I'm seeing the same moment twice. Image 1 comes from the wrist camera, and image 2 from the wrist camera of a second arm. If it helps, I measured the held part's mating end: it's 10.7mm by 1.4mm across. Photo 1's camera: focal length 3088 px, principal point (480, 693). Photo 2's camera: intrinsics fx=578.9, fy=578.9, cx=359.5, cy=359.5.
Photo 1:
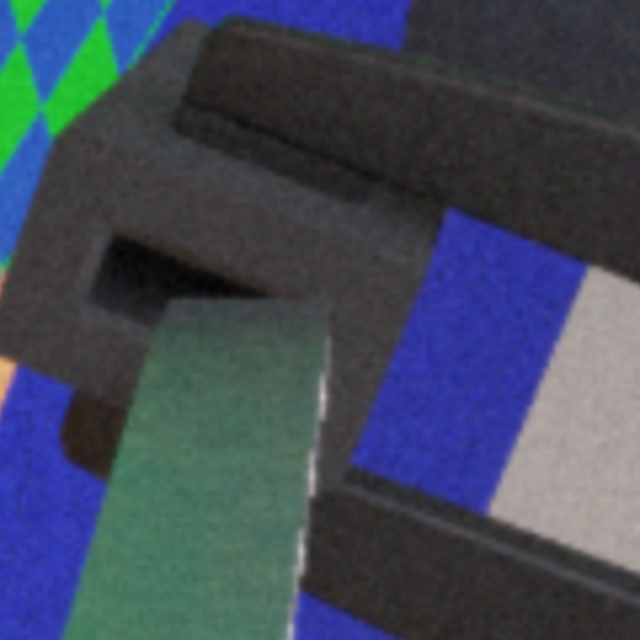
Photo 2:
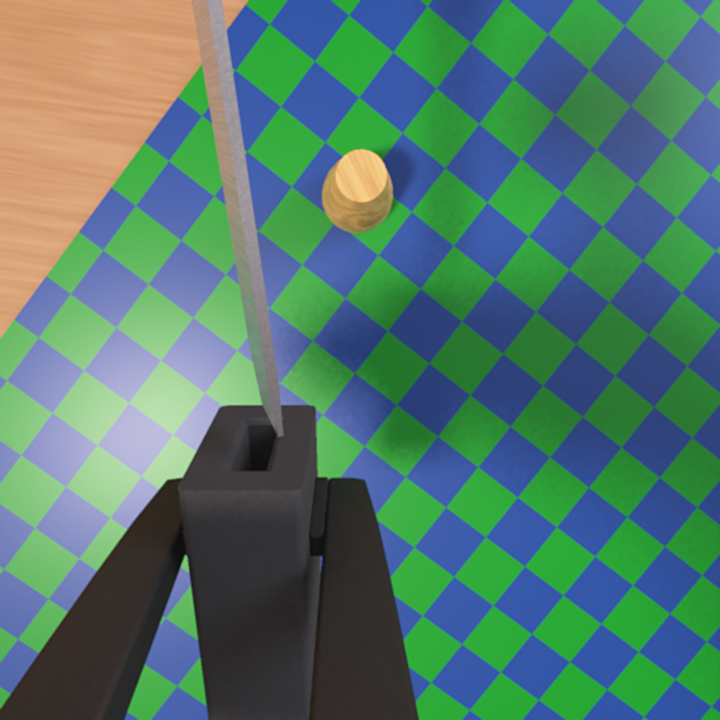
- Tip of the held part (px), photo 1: (250, 304)
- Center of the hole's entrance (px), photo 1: (200, 312)
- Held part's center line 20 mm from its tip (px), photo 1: (227, 413)
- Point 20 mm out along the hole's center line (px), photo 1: (152, 386)
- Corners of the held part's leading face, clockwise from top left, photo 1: (171, 298), (329, 300), (329, 311), (171, 308)
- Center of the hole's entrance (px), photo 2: (255, 441)
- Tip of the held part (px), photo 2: (272, 418)
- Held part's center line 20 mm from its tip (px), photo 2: (250, 282)
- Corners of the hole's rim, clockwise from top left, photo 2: (247, 419), (279, 419), (265, 467), (228, 467)
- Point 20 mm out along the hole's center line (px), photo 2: (246, 311)
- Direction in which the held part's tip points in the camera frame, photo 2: [0.07, 0.90, 0.43]
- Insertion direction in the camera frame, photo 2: [0.00, 0.94, 0.35]
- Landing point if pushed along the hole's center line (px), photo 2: (274, 452)
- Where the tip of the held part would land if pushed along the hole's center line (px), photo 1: (261, 286)
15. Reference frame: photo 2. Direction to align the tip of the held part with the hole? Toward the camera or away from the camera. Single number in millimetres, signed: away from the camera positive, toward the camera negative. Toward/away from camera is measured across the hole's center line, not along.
4
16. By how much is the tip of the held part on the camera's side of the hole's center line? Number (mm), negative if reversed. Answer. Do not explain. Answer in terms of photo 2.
4
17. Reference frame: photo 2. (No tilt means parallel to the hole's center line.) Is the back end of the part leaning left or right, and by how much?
Left, 5°
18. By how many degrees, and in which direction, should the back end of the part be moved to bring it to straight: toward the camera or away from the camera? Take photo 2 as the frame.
4°, away from the camera
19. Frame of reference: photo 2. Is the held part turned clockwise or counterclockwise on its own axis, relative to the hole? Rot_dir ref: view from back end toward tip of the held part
Counterclockwise
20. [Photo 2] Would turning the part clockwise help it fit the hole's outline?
Yes.
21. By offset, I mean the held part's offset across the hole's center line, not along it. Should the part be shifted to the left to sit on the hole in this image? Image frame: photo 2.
Yes
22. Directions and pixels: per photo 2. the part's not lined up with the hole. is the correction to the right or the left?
to the left
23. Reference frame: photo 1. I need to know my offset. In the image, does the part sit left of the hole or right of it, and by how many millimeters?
Right of it, 4 mm
